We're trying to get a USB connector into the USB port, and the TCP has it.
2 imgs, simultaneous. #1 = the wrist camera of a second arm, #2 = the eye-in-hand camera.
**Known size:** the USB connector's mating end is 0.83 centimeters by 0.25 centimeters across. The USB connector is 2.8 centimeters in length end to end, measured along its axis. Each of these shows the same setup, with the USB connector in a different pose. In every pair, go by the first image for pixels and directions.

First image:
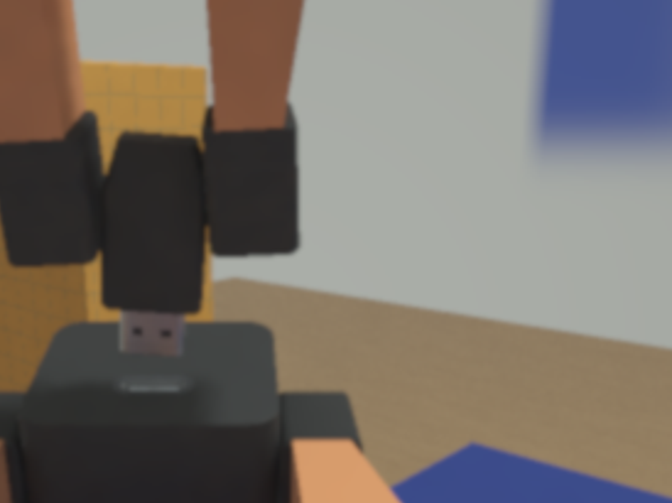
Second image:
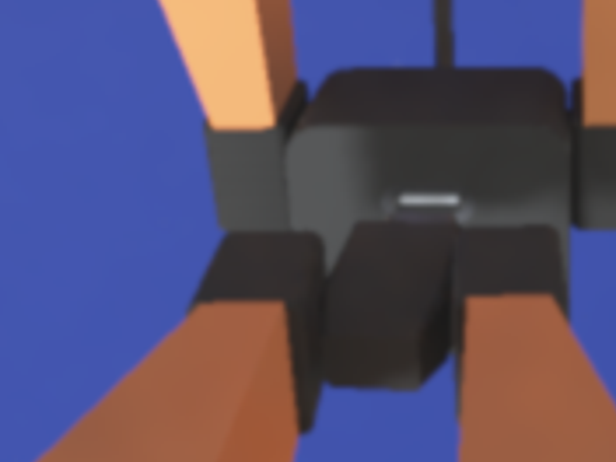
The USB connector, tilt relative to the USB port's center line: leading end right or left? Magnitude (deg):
Left, 4°

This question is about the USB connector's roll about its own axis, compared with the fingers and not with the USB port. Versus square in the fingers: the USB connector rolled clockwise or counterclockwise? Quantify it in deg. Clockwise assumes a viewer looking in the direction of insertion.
0°

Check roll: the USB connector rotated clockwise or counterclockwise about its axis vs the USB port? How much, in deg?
0°

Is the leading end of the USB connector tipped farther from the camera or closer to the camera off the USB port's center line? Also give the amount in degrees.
Closer, 1°

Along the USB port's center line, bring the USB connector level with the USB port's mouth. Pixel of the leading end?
(153, 385)

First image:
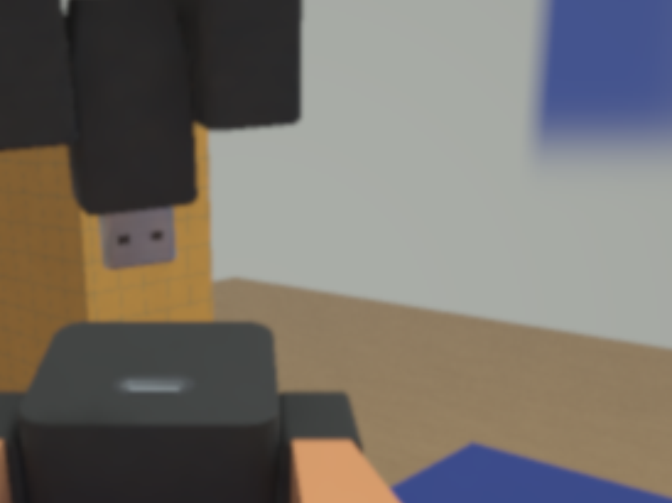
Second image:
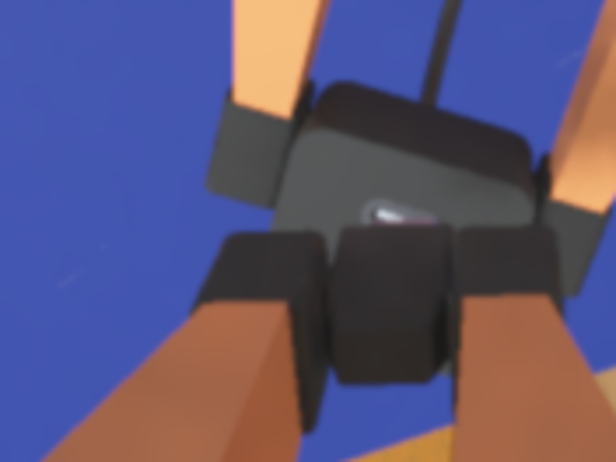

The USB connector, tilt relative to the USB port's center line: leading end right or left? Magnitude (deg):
Right, 1°

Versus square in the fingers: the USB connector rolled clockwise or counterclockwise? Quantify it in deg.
0°

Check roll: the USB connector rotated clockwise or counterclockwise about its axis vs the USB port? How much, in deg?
Counterclockwise, 19°

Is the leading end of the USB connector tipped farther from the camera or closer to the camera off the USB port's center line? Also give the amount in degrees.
0°

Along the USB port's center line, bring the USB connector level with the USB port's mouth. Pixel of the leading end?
(149, 422)

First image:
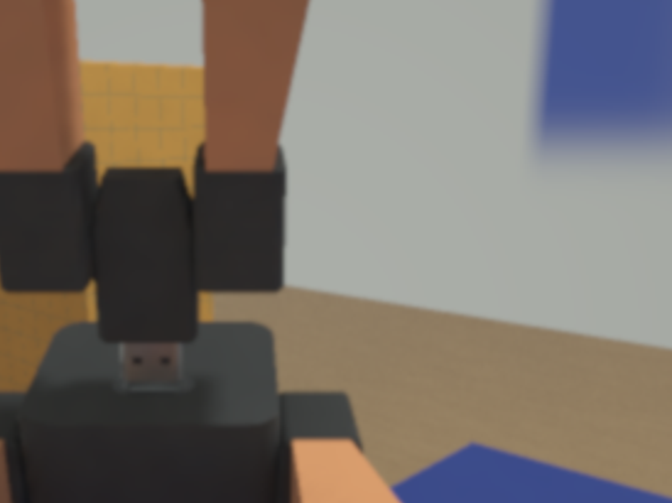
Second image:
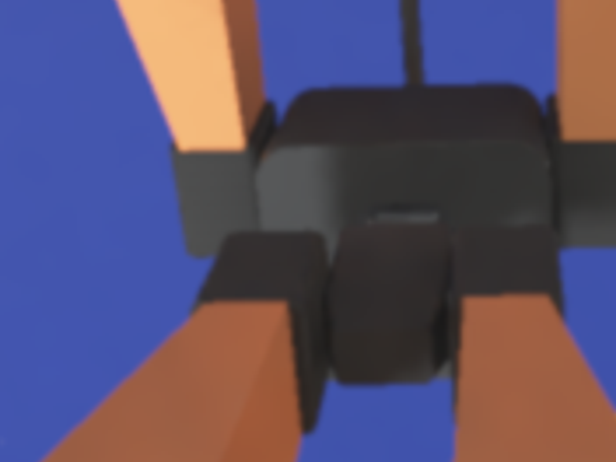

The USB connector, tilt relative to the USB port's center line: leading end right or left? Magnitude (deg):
0°

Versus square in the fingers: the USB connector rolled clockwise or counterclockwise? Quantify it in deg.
0°

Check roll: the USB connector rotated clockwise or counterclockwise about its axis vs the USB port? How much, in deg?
0°

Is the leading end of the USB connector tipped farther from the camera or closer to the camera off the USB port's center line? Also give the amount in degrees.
0°

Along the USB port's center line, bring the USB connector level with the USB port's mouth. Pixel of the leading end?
(153, 385)
